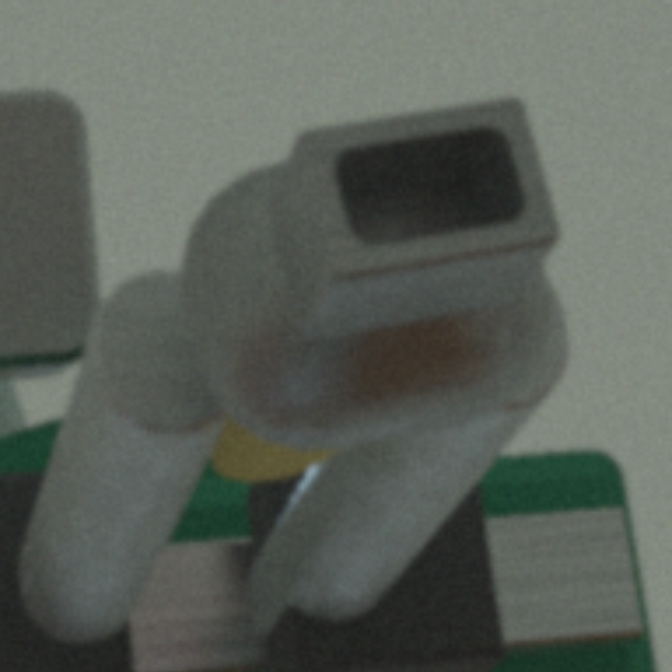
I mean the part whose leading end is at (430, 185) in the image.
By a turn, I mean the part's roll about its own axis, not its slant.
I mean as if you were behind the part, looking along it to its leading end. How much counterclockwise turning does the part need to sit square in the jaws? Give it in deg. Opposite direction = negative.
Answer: +6

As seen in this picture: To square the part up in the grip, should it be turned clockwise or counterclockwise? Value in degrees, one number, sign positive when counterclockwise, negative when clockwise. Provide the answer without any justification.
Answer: -6

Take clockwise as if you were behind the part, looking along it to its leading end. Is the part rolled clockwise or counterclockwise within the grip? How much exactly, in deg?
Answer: clockwise, 6°
